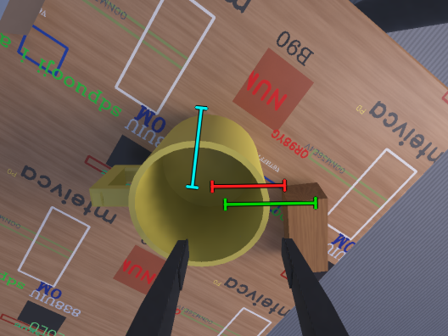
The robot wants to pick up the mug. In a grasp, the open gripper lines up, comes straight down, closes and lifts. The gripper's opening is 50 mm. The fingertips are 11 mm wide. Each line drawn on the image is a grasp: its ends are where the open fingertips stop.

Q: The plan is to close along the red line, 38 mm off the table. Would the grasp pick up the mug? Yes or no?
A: Yes
